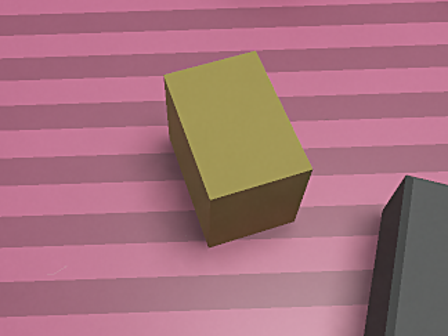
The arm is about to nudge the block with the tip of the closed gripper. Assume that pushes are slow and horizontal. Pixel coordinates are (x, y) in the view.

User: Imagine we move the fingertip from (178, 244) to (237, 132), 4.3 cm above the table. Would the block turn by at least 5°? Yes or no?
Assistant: Yes
